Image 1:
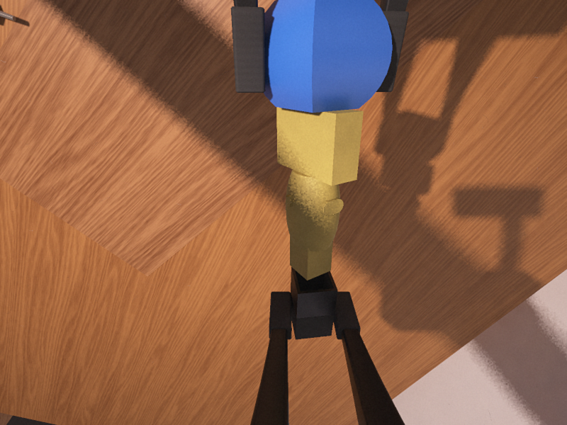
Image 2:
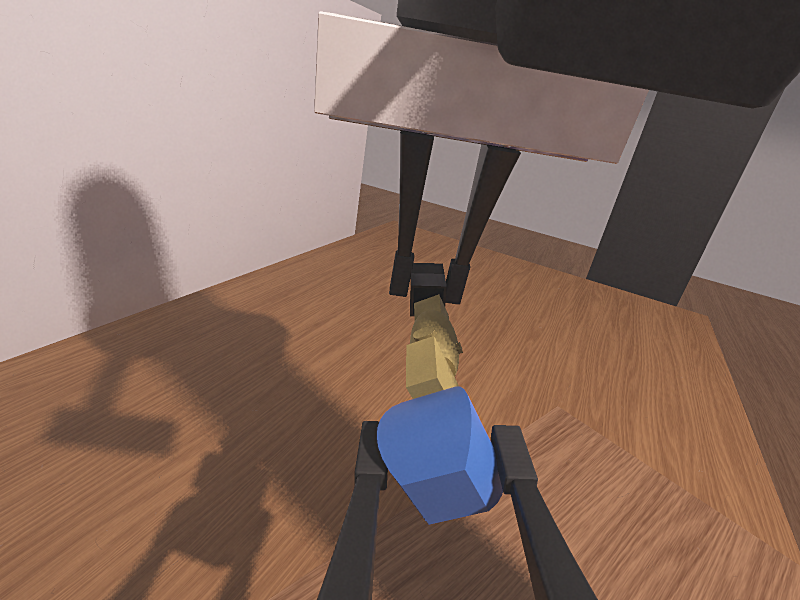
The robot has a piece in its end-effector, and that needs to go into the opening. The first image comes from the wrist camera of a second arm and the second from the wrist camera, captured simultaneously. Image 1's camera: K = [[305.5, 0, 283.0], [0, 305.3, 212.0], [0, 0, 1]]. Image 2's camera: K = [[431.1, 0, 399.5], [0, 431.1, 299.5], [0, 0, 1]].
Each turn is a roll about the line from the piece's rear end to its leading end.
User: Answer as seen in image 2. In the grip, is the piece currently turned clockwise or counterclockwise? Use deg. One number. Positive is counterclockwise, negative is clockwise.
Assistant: 25
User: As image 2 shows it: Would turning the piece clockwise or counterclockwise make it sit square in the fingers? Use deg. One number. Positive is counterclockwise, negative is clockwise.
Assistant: -25
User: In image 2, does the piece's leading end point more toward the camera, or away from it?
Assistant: away
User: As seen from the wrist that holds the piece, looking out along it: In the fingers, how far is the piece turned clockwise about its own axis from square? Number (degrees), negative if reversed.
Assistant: -25
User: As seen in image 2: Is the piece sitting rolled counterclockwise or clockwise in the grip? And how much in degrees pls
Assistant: 25° counterclockwise
